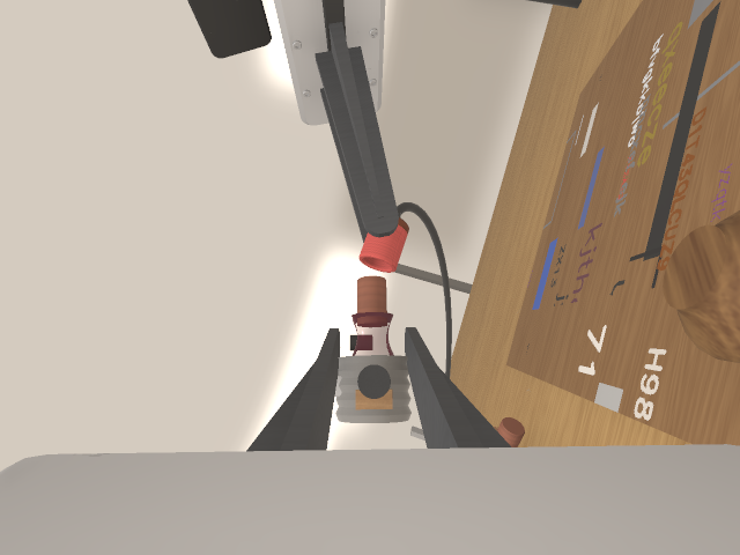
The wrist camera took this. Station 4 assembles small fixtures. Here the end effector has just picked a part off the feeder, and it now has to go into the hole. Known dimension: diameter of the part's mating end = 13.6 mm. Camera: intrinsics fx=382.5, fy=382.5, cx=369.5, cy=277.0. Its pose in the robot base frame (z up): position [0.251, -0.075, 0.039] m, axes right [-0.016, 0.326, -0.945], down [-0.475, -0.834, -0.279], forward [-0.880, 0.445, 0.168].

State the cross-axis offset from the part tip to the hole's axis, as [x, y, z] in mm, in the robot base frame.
[-5.1, 0.9, 0.9]
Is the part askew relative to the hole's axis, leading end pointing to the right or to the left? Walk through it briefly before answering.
Leading end at (371, 279)
50 mm back along its center line: (373, 391)
If it were straight, that would be at (334, 385)
The difference has a component of 38.4 px to the right
At about 2.32 px/mm, that's 38.4 / 2.32 = 16.6 mm
Its back end leans asin(16.6 / 50) = 19° that way, so its leading end points to the left
So: left
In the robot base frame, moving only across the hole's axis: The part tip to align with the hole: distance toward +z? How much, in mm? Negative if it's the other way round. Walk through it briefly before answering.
Move to the right ≈ 0.0 mm, along [-0.17, 0.03, -0.99]
Move away from the viewer ≈ 5.3 mm, along [-0.97, 0.17, 0.17]
z: 0.0 × -0.99 + 5.3 × 0.17 = 0.9 mm
So: 0.9
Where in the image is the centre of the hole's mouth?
(377, 264)
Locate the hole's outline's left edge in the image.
(363, 259)
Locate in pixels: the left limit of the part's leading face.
(357, 279)
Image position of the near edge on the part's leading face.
(373, 275)
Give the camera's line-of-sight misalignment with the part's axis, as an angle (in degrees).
75
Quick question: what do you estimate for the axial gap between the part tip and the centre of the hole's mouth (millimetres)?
9.7
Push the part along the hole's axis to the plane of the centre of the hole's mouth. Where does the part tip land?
(378, 261)
